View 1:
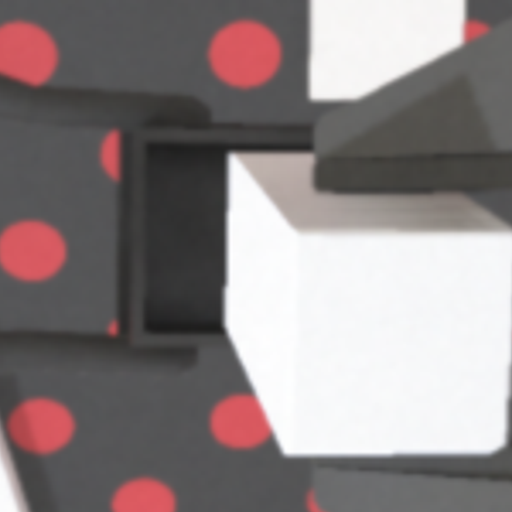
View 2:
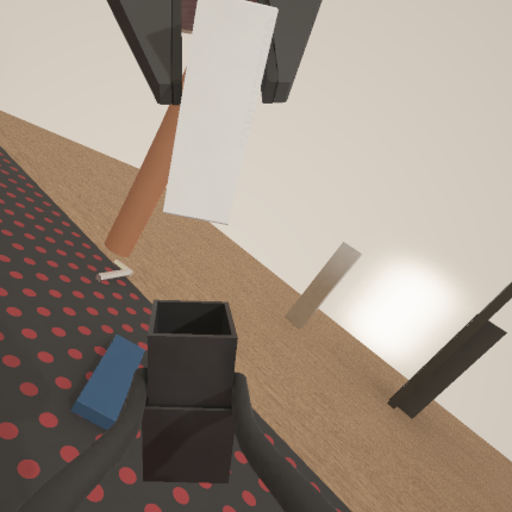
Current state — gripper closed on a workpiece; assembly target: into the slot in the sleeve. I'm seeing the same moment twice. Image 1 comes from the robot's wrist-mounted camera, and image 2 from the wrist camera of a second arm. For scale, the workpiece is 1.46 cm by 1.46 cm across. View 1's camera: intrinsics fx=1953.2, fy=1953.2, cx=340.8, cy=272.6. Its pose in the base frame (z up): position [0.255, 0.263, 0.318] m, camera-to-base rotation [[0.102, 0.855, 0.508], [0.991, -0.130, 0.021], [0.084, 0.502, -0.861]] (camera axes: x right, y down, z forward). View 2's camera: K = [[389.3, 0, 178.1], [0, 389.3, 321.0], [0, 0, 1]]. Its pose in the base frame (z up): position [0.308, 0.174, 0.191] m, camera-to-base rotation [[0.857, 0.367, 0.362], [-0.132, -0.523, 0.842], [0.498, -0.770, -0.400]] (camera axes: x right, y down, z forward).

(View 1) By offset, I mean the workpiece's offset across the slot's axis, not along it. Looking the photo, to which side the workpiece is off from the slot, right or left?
Right

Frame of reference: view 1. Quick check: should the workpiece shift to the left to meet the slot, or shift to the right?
It should shift to the left.

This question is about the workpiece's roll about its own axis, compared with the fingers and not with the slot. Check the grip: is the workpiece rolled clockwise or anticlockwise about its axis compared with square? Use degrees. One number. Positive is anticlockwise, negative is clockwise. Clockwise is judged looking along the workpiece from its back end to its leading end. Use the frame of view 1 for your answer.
+0.3

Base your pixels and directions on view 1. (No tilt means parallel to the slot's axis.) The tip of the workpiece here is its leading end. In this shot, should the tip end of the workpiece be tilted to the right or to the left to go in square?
It should be tilted to the right.

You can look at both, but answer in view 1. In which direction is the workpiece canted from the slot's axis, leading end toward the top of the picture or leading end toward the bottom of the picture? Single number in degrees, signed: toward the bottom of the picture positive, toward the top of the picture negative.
-8.9

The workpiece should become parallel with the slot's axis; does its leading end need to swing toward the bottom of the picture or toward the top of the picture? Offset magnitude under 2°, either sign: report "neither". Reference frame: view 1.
Down

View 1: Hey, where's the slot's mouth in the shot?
[241, 238]

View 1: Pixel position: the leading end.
[315, 240]

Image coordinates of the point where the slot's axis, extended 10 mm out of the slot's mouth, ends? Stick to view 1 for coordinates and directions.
[247, 240]

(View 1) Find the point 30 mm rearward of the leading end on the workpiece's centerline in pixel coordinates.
[377, 314]

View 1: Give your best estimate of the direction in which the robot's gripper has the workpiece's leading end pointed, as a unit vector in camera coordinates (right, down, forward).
[-0.15, -0.19, 0.97]

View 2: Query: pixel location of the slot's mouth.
[191, 317]

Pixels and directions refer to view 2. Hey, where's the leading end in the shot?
[194, 214]

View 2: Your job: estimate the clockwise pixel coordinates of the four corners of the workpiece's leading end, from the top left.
[165, 204], [221, 215], [228, 225], [162, 213]

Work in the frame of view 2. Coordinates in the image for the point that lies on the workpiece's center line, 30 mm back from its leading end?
[223, 67]

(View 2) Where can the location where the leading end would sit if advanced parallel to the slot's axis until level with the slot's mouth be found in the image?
[190, 309]

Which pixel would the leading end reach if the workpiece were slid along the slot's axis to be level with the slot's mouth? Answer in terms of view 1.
[289, 236]

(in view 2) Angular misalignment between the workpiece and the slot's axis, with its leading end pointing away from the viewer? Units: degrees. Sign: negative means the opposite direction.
-3.0
